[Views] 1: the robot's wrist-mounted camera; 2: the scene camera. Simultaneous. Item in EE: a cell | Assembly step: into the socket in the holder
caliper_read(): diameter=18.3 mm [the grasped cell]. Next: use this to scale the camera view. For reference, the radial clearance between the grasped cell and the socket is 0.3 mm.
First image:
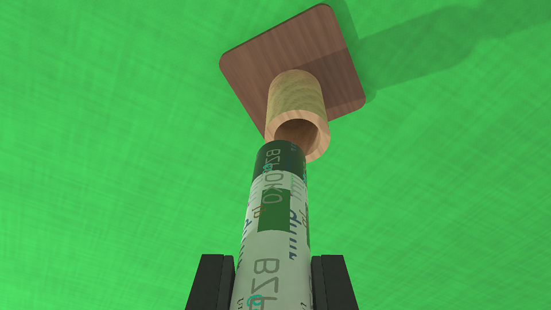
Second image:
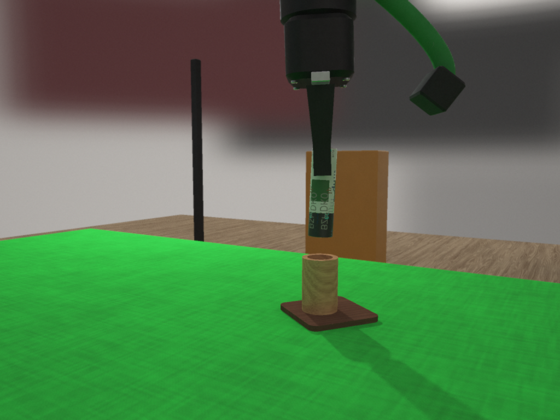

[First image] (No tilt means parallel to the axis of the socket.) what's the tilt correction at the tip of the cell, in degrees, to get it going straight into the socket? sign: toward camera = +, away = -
+2°
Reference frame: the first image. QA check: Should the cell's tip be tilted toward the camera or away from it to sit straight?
The tip should be tilted 2° toward the camera.
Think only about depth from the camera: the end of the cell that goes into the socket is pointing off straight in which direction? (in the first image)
Away from the camera
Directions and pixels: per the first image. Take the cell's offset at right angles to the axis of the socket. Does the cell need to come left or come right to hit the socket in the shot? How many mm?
Right, 6.5 mm
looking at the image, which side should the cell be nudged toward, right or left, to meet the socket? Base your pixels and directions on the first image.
right
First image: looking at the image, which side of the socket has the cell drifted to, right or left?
left
